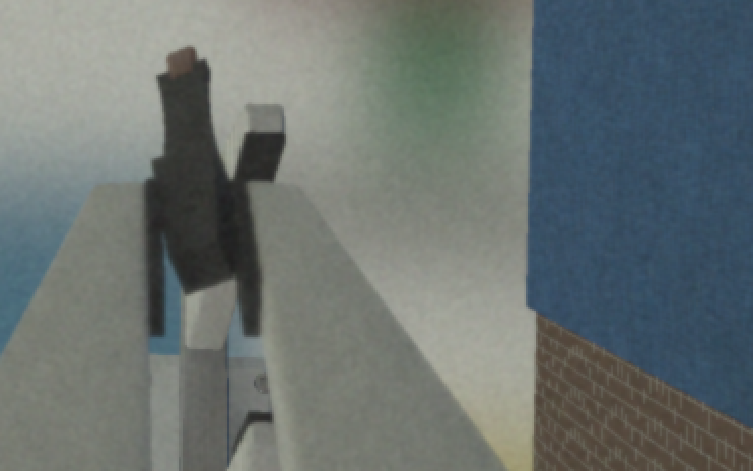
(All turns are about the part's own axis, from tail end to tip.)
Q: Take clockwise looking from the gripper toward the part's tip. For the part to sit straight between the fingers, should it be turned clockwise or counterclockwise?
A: clockwise
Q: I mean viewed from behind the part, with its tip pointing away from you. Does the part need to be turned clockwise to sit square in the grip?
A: yes
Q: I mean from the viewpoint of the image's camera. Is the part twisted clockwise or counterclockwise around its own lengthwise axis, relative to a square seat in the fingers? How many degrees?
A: counterclockwise, 22°
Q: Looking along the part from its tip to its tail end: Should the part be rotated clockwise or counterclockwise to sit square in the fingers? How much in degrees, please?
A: counterclockwise, 22°
